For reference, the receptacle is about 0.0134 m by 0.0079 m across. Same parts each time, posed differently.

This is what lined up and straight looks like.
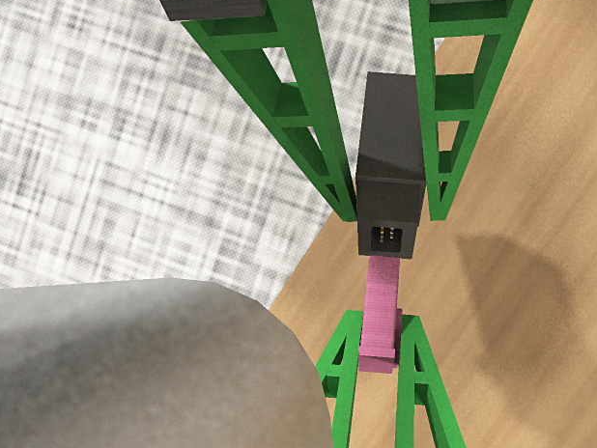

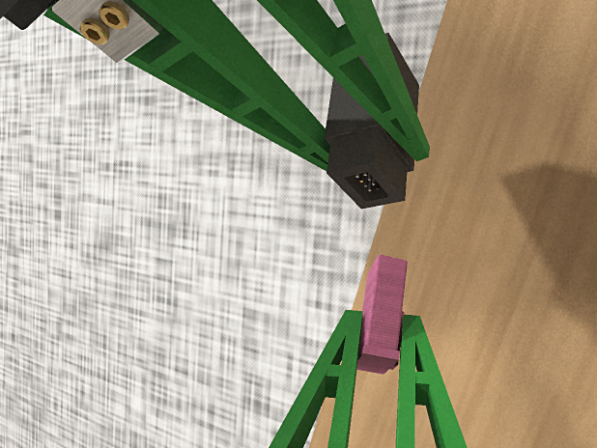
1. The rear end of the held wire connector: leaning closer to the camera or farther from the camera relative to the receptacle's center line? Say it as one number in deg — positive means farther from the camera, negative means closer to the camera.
-1

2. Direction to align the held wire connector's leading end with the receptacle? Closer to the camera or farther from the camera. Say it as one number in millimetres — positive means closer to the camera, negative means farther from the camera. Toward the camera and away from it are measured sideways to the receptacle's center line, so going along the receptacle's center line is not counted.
-7.1

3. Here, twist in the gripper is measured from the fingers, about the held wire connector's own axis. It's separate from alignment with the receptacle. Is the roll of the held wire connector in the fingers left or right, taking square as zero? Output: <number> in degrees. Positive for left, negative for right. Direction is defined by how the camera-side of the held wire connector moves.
-12
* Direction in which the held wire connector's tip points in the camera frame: [0.12, -0.89, 0.44]

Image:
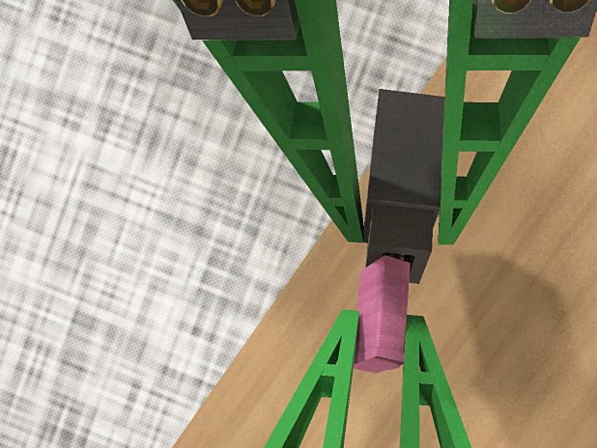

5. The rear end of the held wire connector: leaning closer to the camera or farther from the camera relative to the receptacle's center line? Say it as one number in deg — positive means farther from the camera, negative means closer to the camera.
0

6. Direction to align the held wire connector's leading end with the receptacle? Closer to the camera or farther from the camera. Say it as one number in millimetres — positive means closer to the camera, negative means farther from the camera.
+0.9

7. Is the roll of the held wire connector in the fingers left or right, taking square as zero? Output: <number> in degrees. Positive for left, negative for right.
-28
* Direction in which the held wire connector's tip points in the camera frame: [0.08, -0.90, 0.42]

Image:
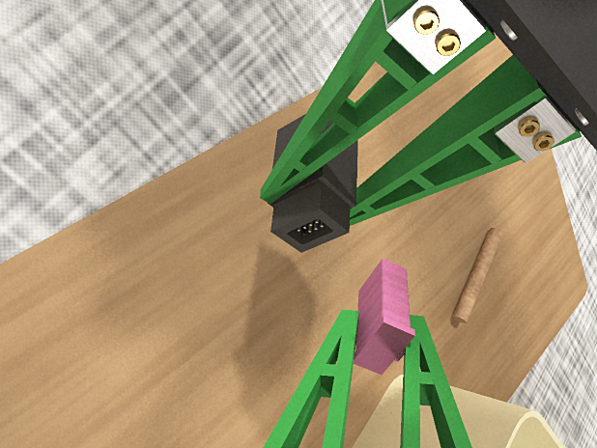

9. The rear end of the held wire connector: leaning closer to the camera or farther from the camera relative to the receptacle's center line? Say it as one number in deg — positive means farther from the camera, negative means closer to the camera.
-21

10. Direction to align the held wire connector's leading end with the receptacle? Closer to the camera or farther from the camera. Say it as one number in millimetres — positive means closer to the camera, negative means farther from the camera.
-20.2

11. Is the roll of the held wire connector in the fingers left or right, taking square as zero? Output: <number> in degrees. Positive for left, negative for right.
-27
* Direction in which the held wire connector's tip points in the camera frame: [0.00, -0.59, 0.81]

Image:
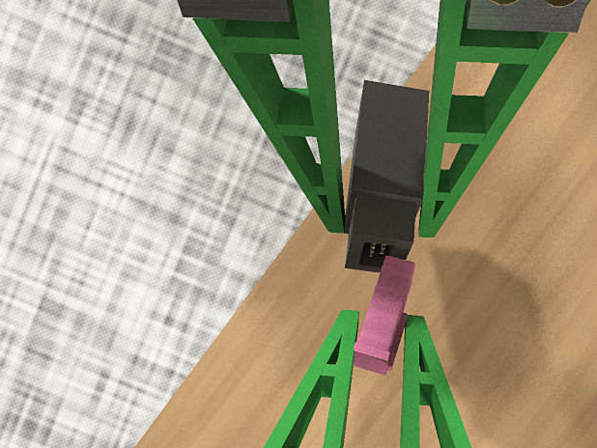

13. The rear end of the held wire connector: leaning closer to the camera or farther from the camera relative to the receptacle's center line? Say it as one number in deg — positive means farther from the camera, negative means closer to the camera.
+1

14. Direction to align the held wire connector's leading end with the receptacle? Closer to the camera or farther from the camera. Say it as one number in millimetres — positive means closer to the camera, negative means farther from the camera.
+1.2

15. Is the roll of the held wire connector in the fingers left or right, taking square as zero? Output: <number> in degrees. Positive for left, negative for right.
0
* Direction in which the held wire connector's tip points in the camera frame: [0.29, -0.87, 0.40]

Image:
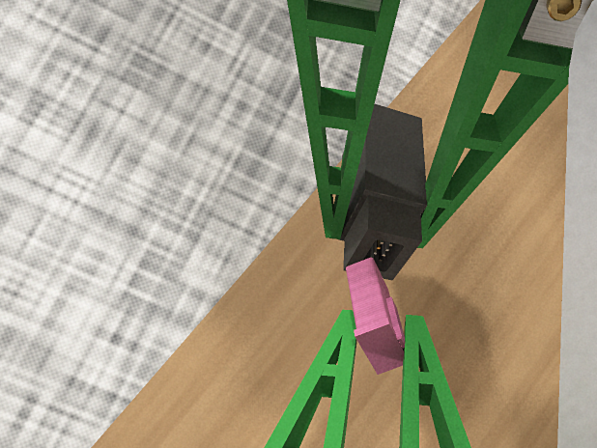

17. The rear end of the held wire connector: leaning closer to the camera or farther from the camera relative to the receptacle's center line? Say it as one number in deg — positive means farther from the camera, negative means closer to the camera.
-17

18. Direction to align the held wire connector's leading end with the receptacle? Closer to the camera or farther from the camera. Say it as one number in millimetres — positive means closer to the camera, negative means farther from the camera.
+0.8

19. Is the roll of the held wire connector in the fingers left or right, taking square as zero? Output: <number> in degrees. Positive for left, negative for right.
+23
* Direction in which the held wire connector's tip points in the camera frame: [-0.16, -0.61, 0.77]

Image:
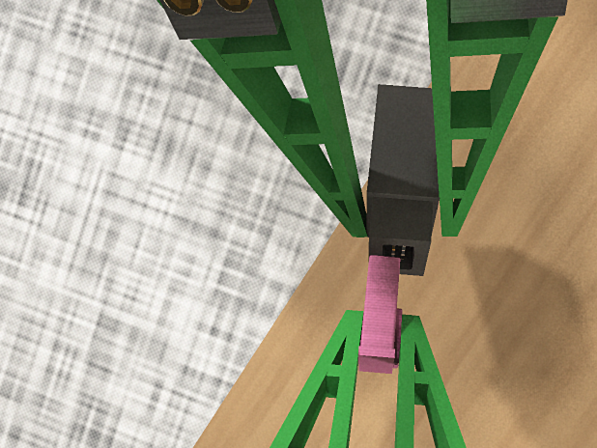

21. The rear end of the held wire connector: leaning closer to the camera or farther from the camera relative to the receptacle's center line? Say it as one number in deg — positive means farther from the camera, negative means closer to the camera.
0

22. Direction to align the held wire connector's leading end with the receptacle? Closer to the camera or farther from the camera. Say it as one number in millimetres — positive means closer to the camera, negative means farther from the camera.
+1.1

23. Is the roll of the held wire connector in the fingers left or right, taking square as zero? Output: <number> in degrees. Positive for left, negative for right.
0
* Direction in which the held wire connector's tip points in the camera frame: [0.08, -0.90, 0.43]

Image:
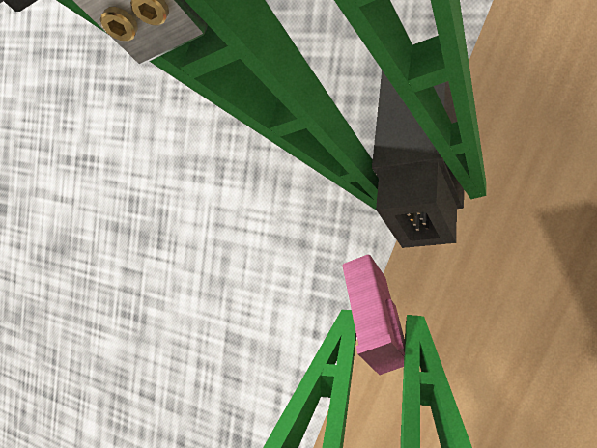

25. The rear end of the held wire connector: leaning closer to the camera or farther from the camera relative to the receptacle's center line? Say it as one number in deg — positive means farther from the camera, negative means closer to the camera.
-10

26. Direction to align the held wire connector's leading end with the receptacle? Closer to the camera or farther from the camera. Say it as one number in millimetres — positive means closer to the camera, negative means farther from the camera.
+8.6

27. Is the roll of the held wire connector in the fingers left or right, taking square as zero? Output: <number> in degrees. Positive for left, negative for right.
+22
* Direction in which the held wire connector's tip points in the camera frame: [-0.21, -0.80, 0.57]
